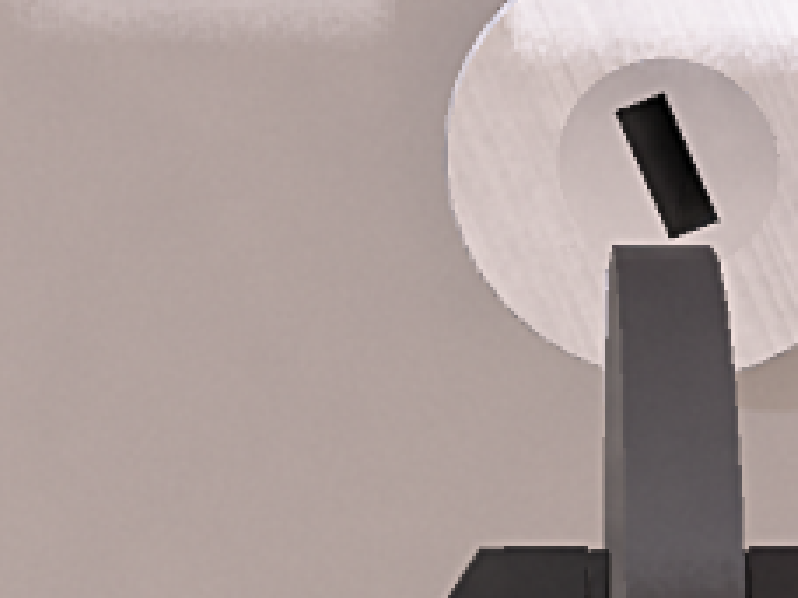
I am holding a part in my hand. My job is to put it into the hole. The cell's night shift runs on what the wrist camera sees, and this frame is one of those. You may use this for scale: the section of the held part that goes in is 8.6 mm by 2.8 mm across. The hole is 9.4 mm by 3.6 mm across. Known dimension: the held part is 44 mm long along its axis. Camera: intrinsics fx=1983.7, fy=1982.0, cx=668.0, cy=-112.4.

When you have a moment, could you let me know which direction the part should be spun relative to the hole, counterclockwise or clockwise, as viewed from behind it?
Counterclockwise

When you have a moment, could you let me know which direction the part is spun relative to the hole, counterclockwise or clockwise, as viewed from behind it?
Clockwise

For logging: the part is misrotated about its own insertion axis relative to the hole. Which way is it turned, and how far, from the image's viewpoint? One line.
clockwise 23.6 degrees

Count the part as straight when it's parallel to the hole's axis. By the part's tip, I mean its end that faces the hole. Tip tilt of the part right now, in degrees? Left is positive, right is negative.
+7.7°

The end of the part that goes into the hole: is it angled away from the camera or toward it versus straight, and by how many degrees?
Away from the camera, 5.2°

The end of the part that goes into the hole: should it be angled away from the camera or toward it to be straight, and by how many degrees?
Toward the camera, 5.2°
